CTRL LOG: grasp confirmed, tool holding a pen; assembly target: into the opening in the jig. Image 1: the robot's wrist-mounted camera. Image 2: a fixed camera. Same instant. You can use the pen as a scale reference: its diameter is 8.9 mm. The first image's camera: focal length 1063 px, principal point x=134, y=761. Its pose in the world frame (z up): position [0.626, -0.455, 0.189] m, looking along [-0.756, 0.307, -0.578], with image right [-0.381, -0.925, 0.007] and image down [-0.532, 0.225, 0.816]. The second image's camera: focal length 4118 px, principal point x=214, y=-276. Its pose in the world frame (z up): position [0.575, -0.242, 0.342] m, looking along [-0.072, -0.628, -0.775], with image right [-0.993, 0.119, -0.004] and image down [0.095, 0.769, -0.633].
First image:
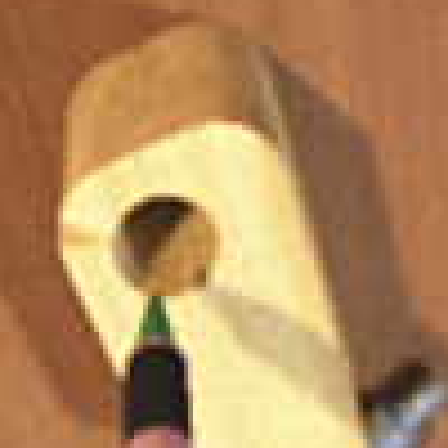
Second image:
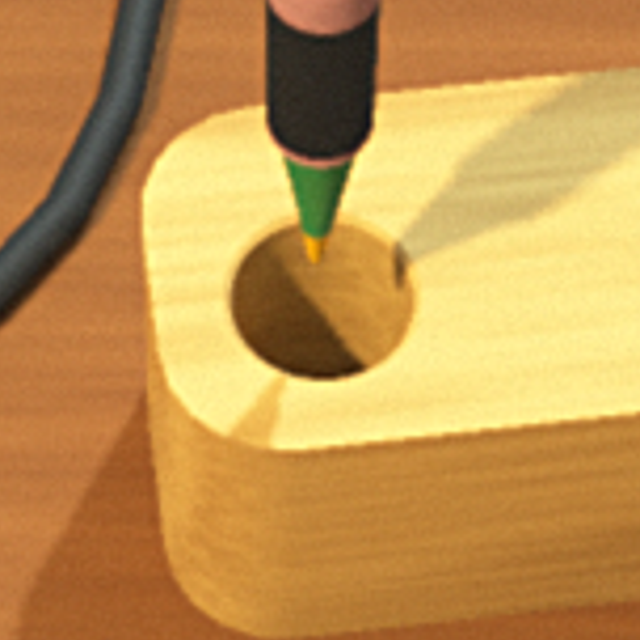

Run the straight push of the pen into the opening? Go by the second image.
Yes. It's lined up and straight, so push it straight in.
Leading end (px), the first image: x=153, y=281
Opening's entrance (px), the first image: x=164, y=250
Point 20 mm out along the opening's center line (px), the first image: x=168, y=328
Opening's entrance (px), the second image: x=322, y=296
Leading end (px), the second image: x=316, y=259
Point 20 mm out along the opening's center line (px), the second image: x=326, y=168
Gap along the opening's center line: 8.6 mm
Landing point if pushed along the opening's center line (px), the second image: x=314, y=312
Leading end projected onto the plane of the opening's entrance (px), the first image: x=152, y=249
